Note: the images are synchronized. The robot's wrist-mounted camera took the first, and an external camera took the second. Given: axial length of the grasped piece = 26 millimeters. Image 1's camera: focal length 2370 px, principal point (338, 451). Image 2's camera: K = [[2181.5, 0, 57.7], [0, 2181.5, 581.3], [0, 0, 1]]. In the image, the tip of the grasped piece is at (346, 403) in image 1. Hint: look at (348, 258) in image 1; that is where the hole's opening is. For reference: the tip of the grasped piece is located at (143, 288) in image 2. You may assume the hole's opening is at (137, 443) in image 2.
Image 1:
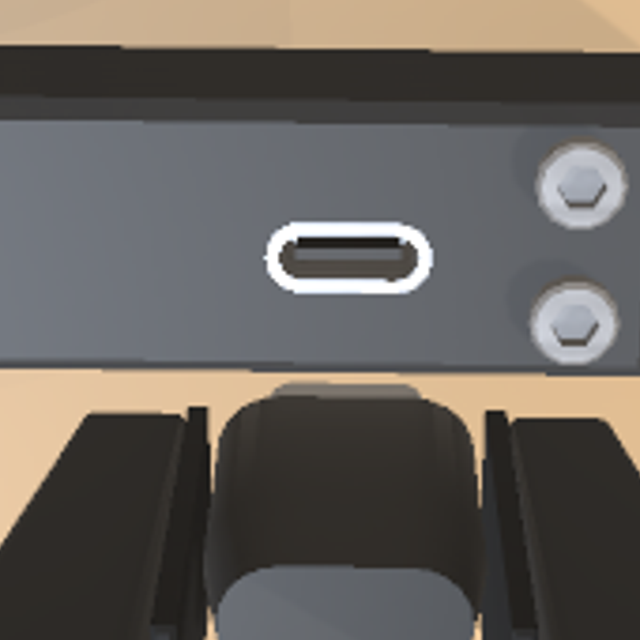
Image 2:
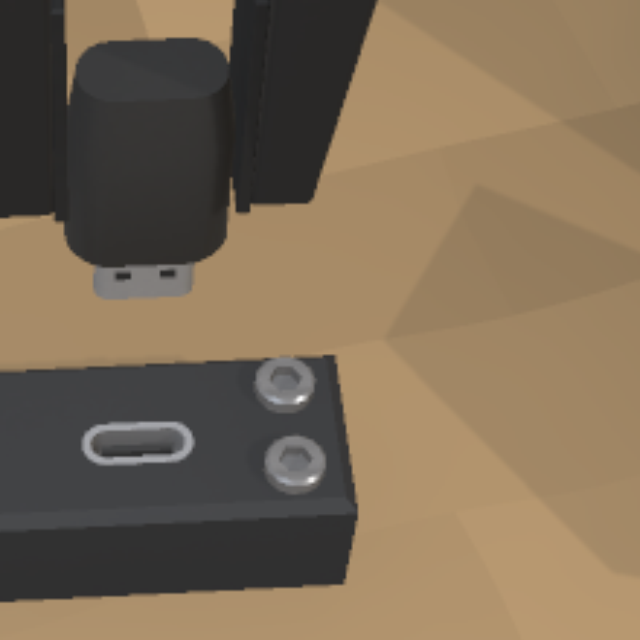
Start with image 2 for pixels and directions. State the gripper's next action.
It's lined up and straight, so push it straight in.
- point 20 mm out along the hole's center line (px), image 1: (347, 377)
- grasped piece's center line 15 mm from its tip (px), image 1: (345, 523)
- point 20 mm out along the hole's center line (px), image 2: (142, 310)
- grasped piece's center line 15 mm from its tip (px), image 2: (148, 167)
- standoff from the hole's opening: 23.2 mm
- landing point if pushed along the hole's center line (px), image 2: (137, 444)
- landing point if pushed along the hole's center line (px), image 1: (348, 260)
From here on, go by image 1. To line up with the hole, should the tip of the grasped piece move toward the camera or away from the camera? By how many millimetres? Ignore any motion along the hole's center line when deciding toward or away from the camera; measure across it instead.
0.2 mm toward
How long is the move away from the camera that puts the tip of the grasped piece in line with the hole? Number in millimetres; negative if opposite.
-0.2
